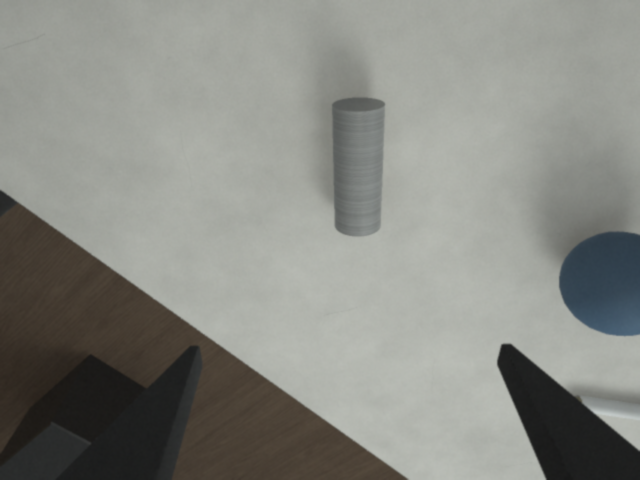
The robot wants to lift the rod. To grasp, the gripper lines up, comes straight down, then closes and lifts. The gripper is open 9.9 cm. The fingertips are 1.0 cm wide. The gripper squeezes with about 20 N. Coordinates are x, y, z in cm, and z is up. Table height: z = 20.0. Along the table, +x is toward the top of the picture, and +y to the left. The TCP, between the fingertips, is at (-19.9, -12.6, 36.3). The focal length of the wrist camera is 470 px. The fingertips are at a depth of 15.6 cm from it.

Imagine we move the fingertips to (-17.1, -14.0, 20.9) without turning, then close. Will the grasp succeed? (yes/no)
yes

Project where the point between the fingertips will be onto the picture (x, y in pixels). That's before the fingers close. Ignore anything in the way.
(361, 128)

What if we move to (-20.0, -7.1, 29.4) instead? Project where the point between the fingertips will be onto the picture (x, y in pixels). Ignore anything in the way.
(222, 247)

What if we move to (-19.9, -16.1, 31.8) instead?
(429, 275)

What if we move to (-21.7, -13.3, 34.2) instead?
(364, 349)

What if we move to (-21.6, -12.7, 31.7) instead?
(344, 307)
